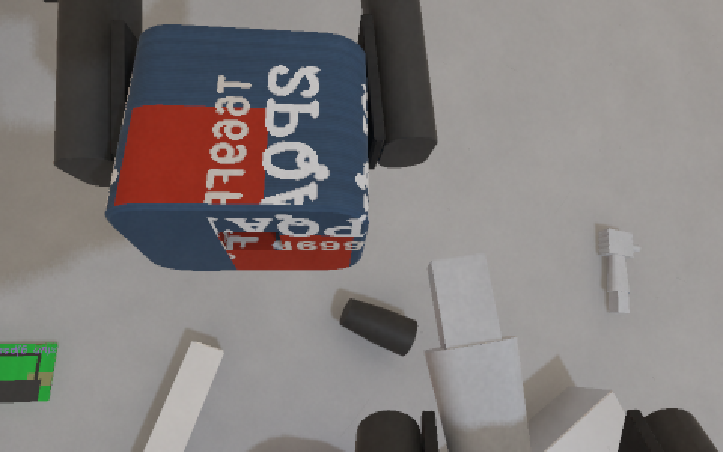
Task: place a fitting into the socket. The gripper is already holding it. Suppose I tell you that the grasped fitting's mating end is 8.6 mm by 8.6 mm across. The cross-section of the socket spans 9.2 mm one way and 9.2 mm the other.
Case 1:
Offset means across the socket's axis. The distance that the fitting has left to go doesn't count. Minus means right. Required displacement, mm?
32.8 mm

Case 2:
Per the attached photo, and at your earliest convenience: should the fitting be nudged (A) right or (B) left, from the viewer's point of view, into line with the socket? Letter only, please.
B

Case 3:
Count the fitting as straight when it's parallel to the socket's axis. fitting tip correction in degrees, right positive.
8

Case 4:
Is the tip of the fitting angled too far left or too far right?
Too far left

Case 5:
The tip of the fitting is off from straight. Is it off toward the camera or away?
toward

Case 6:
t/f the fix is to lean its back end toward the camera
true

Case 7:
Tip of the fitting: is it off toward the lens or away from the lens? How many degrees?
Toward the lens, 9°
